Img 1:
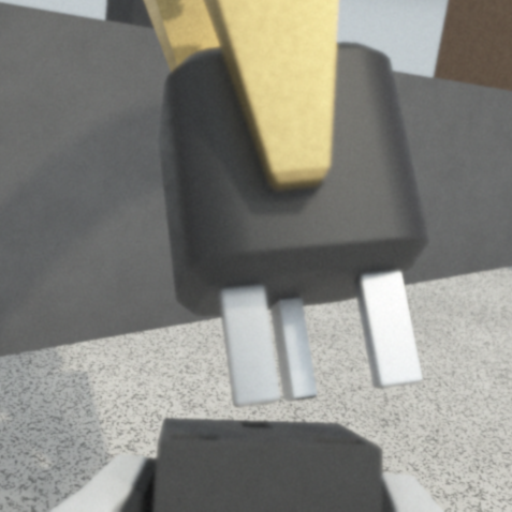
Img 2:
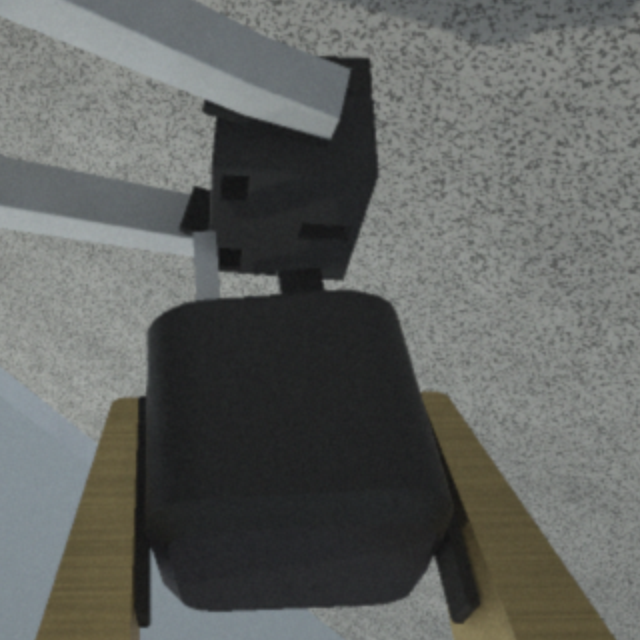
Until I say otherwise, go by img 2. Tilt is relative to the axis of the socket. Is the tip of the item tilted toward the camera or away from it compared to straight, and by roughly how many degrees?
Away from the camera, 9°

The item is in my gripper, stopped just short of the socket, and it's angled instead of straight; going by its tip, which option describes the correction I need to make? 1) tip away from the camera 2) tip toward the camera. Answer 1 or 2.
2

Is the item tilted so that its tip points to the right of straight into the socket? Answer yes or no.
no

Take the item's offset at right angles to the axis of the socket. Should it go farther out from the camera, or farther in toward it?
Farther in toward the camera, 7.5 mm.

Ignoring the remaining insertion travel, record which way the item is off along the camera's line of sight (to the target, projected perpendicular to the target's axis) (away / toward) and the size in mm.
Away, 7.5 mm

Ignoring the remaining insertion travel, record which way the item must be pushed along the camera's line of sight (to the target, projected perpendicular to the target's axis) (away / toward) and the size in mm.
Toward, 7.5 mm

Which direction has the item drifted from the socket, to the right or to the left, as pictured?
It has drifted to the left.

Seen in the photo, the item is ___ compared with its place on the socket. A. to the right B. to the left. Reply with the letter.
B

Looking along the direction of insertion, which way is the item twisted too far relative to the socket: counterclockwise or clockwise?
counterclockwise
